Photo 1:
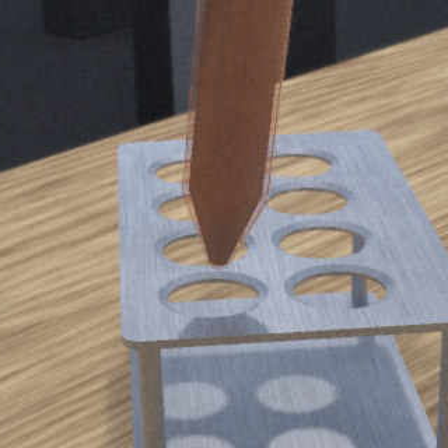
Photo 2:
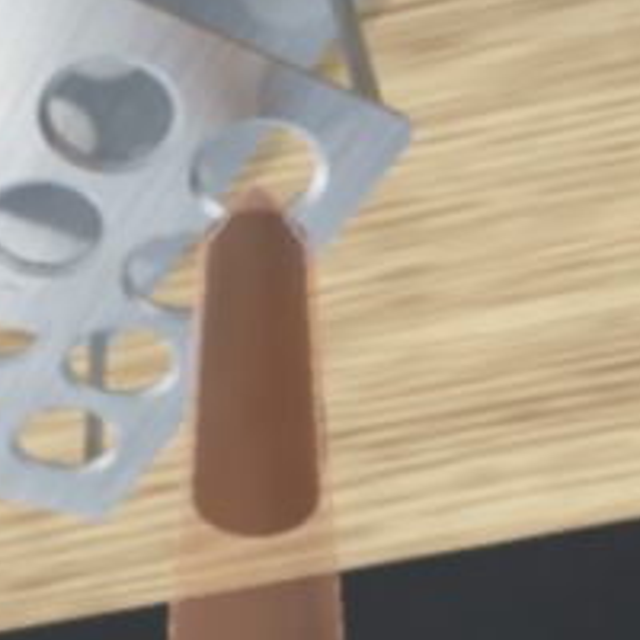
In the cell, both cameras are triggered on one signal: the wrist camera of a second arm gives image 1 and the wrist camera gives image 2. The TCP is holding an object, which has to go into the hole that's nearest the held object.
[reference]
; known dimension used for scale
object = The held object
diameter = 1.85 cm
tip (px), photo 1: (217, 265)
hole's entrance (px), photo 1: (213, 293)
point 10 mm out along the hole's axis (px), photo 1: (211, 251)
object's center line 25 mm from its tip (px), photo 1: (228, 157)
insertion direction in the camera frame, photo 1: [0.03, 0.88, 0.47]
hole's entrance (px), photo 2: (258, 174)
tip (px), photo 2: (255, 196)
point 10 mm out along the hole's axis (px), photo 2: (263, 212)
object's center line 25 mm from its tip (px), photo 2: (255, 290)
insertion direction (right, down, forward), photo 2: [-0.08, -0.65, 0.76]
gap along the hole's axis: 6.8 mm
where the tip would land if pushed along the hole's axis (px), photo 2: (252, 171)
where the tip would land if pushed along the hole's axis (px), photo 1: (218, 293)

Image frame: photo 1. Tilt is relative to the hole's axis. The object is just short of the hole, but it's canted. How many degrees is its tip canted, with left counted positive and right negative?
+7°

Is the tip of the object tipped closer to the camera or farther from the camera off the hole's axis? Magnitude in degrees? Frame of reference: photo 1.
3° farther

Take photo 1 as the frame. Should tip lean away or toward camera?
toward

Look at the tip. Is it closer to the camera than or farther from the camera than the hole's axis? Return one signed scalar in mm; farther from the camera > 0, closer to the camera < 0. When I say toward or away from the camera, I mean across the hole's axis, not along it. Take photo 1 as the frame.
-0.2

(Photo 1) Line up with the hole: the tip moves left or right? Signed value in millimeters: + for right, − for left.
-1.3

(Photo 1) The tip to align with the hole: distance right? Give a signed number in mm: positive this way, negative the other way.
-1.3

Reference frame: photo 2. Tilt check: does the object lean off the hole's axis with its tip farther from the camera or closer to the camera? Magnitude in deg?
7° farther

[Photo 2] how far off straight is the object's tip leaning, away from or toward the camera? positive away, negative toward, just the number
+7°
